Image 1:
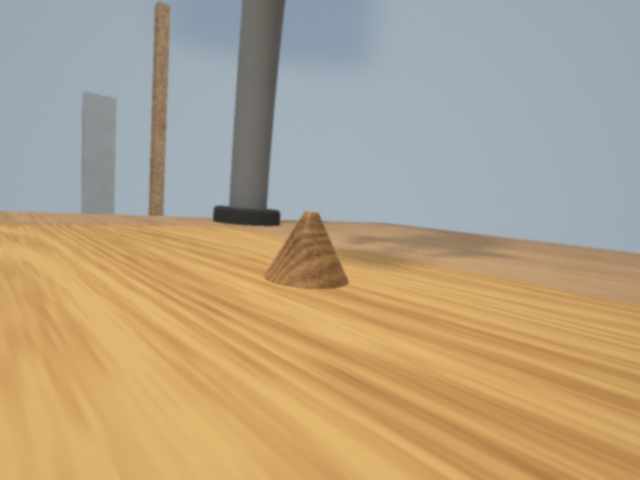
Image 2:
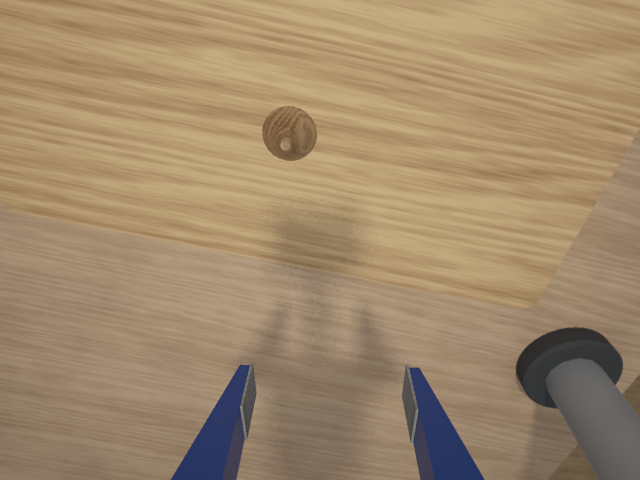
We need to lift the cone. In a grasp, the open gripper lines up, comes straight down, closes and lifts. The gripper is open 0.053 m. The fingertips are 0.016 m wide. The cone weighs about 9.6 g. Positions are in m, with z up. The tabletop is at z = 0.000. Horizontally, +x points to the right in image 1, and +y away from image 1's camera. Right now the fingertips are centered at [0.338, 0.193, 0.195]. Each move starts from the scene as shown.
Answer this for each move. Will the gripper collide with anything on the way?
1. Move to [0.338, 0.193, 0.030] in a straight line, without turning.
No.
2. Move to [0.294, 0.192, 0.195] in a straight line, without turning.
No.
